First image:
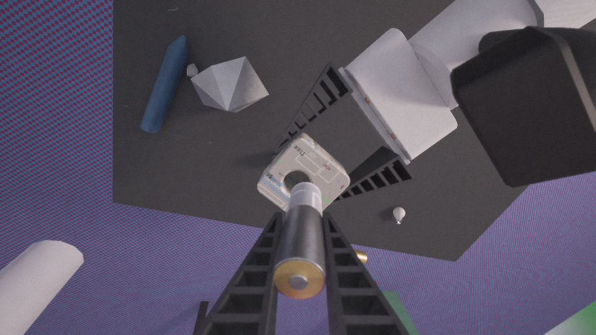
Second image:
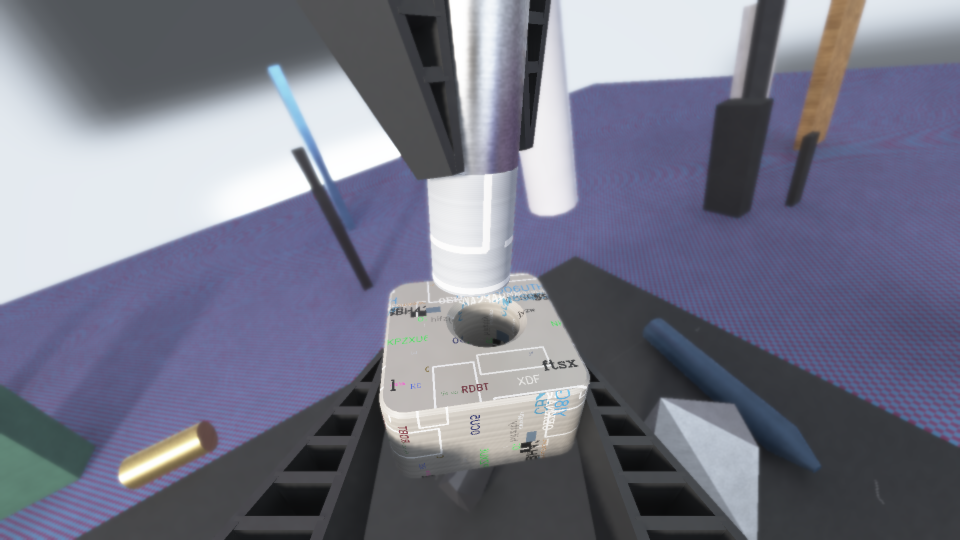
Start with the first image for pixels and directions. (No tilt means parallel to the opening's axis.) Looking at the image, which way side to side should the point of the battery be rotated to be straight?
Left
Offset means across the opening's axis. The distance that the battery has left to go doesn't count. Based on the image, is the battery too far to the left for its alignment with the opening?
No
